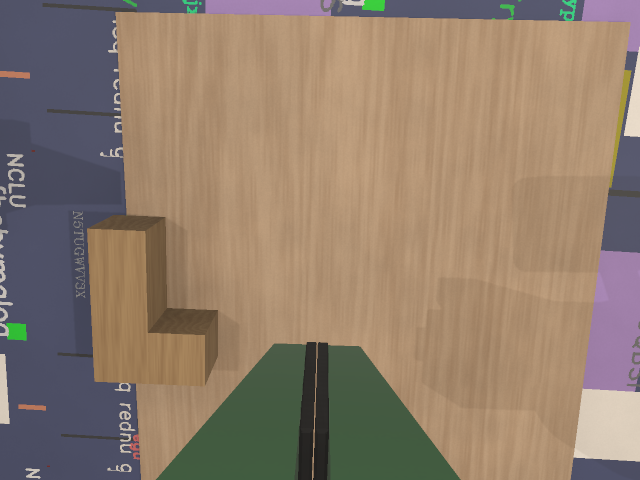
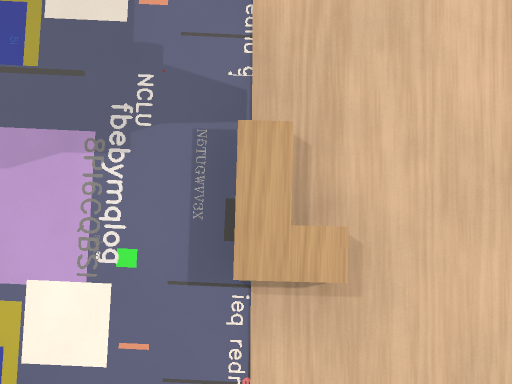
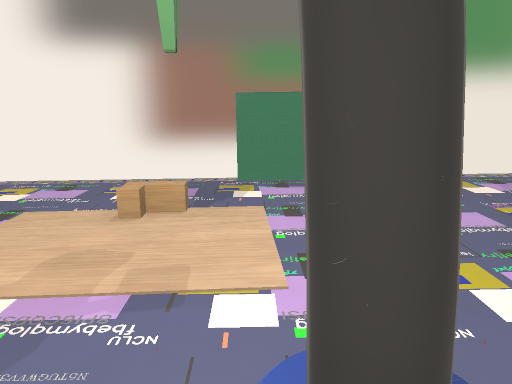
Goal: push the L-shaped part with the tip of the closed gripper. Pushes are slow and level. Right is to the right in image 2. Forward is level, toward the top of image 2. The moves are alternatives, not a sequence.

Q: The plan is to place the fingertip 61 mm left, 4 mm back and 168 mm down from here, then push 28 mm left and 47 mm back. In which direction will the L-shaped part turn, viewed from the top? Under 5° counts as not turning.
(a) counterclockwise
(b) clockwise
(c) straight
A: a

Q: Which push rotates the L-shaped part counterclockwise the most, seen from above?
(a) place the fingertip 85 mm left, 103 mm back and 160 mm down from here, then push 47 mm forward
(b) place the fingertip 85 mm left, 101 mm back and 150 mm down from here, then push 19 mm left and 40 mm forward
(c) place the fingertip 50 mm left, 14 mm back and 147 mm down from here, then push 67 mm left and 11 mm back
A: (c)

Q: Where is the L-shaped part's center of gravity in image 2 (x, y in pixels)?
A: [277, 215]
